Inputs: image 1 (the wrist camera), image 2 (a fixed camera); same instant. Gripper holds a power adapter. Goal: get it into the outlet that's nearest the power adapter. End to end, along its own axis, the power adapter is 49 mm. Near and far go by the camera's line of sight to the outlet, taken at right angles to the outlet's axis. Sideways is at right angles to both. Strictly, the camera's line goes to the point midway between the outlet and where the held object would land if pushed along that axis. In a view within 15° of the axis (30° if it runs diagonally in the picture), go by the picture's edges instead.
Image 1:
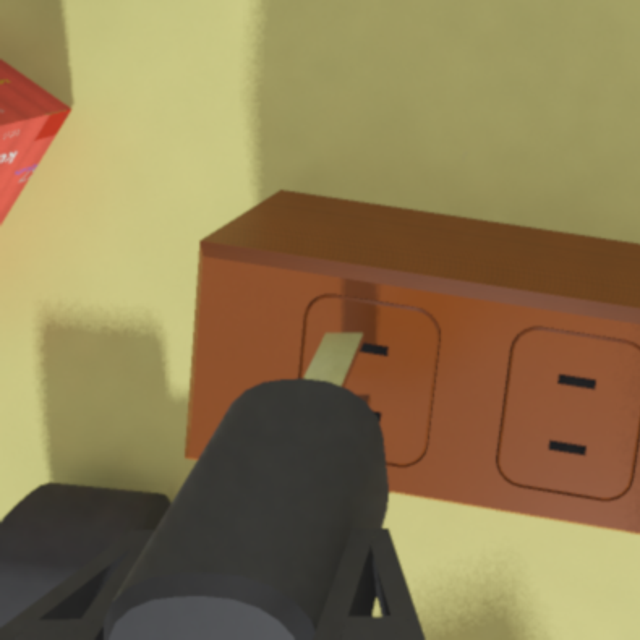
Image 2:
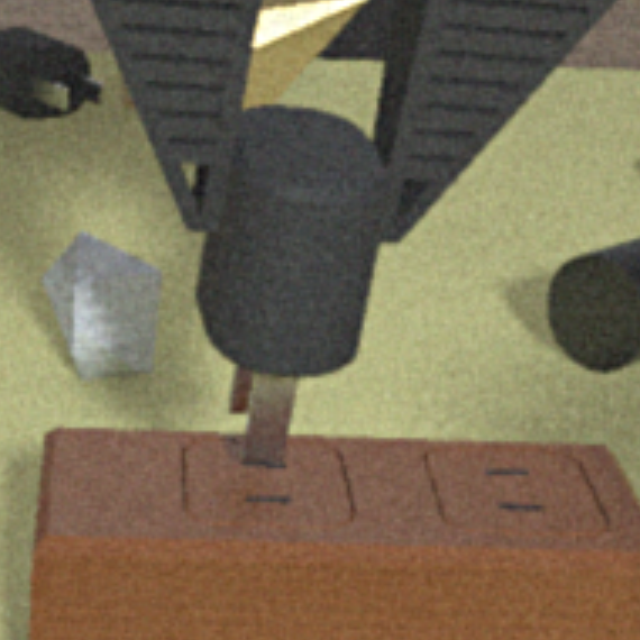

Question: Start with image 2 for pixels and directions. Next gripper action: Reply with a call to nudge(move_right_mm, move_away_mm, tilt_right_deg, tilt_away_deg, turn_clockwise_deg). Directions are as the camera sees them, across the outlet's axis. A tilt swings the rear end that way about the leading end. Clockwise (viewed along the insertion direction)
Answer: nudge(2.2, -5.4, -6, 9, 8)
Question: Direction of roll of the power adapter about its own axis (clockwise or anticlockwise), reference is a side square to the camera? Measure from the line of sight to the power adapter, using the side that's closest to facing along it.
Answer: anticlockwise
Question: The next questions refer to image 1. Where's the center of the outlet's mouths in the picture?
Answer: (366, 381)
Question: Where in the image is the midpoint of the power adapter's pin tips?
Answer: (349, 366)
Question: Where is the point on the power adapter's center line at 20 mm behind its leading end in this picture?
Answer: (308, 464)
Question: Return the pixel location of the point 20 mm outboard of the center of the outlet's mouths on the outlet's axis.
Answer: (320, 456)
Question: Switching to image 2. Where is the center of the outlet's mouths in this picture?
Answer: (266, 481)
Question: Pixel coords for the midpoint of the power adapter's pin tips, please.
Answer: (254, 436)
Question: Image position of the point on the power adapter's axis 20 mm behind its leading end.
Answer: (275, 321)
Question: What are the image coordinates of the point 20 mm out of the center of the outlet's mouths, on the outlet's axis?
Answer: (274, 355)
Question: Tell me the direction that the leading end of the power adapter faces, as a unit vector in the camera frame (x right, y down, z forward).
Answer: [-0.16, 0.89, 0.42]
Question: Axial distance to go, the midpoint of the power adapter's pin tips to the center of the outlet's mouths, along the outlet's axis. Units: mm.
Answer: 4.9 mm
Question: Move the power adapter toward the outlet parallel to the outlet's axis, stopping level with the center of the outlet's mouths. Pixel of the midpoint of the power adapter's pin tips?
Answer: (252, 466)
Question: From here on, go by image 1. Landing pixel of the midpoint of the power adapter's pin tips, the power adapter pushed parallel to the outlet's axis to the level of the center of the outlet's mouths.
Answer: (359, 351)
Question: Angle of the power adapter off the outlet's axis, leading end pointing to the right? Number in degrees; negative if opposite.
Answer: -9
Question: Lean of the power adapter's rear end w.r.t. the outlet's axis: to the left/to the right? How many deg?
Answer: 9° right
